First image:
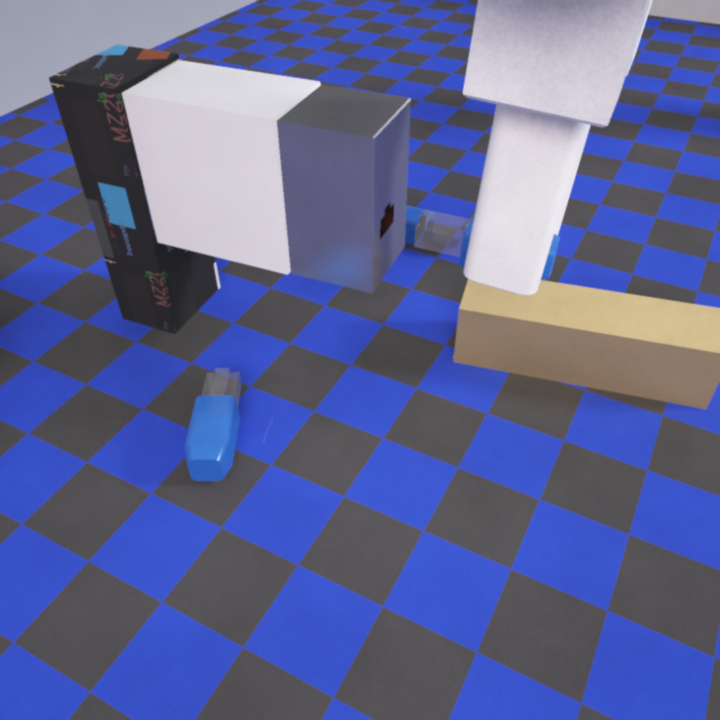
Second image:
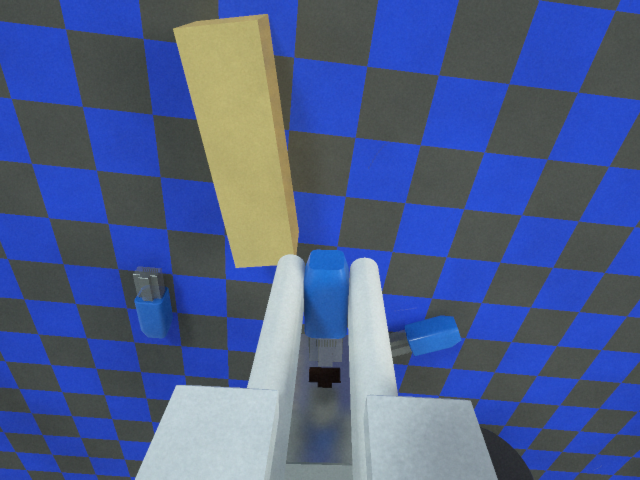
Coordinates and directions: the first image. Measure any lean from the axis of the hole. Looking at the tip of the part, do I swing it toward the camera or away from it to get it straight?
Away
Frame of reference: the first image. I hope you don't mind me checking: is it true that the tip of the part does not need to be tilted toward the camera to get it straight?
Yes
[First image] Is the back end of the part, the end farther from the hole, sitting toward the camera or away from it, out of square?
Away from it
